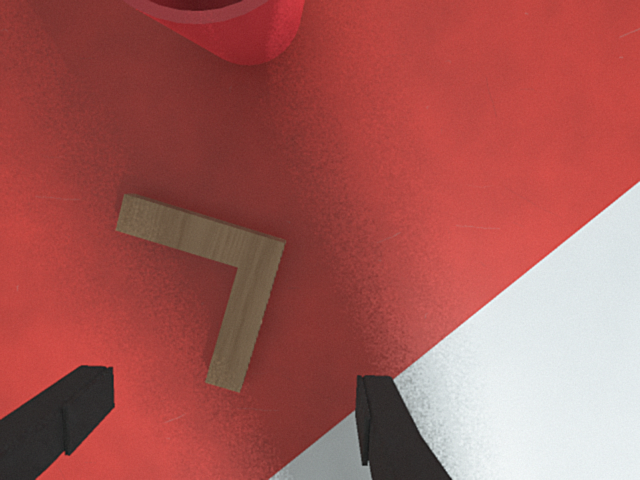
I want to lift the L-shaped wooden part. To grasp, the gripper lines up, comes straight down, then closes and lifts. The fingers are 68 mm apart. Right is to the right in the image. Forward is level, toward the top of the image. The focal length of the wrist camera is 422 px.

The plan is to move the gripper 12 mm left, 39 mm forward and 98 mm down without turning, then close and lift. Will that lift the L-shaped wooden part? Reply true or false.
false

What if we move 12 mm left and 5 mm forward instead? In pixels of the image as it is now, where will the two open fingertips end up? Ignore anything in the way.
[69, 369] and [312, 377]

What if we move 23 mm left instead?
[32, 386] and [272, 394]
